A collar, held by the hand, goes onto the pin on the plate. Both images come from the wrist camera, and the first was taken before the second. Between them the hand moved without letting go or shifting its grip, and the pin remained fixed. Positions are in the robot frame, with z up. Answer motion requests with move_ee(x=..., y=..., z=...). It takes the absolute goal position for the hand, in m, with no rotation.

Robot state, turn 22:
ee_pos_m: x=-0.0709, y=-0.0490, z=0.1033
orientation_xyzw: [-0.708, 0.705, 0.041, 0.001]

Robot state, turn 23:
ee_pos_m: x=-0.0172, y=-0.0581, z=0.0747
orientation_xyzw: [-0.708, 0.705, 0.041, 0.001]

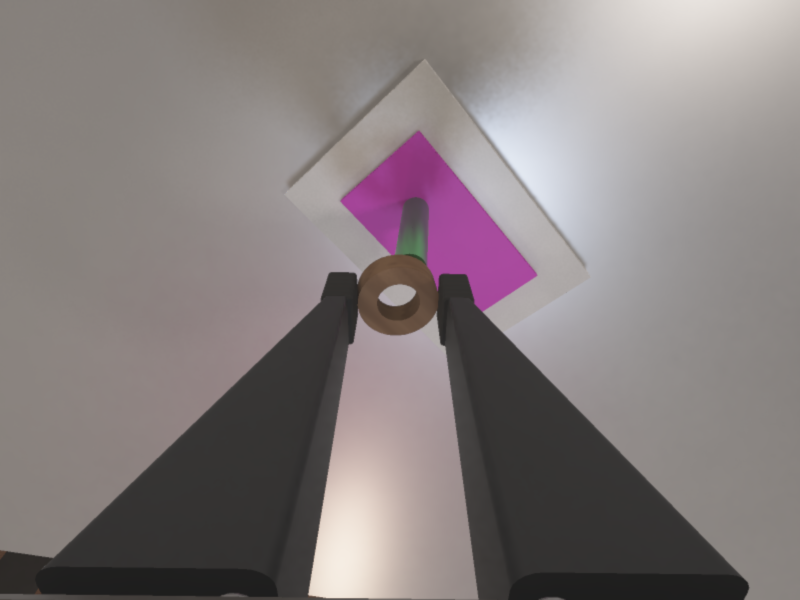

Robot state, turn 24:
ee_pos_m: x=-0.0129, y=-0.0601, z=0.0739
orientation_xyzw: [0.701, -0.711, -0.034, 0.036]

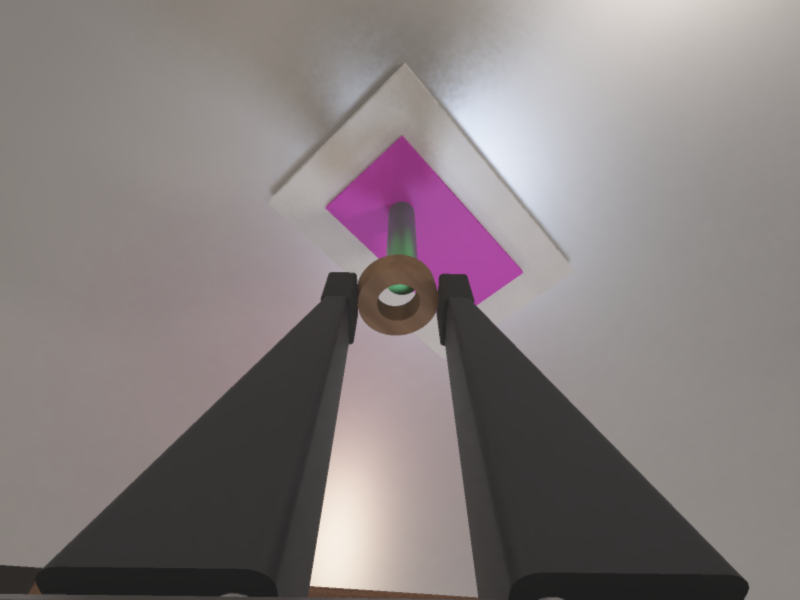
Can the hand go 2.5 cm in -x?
move_ee(x=-0.0379, y=-0.0601, z=0.0739)

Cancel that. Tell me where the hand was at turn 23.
x=-0.0172, y=-0.0581, z=0.0747

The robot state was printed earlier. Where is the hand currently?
x=-0.0129, y=-0.0601, z=0.0739

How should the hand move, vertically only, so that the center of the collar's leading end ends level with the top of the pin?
move_ee(x=-0.0129, y=-0.0601, z=0.0706)
